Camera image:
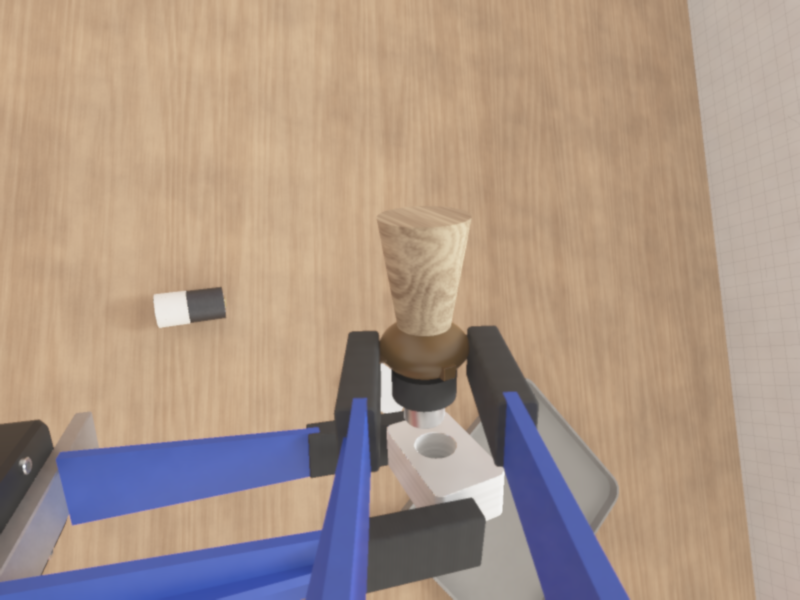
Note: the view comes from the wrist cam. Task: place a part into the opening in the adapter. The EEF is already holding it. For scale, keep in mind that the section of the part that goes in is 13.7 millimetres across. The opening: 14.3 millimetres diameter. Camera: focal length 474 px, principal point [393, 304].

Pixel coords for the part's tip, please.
[424, 416]
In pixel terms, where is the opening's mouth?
[435, 444]
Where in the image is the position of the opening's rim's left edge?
[415, 444]
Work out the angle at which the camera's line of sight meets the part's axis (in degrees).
53
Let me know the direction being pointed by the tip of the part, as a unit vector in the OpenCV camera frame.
[0.03, 0.92, 0.40]
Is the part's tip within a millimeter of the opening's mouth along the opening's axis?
no
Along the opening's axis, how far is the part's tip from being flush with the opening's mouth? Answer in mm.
11 mm
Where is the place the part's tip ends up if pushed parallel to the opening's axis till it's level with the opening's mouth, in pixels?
[424, 444]
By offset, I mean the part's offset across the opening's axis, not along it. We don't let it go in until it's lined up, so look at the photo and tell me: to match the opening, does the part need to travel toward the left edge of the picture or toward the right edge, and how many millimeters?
Toward the right edge, 4 mm
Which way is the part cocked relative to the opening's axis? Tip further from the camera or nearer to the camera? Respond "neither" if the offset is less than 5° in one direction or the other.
neither
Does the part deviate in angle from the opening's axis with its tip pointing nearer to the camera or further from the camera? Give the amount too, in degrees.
3° further
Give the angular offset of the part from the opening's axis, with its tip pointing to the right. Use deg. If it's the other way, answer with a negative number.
-1
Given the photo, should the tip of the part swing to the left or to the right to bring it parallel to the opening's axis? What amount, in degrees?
1° right
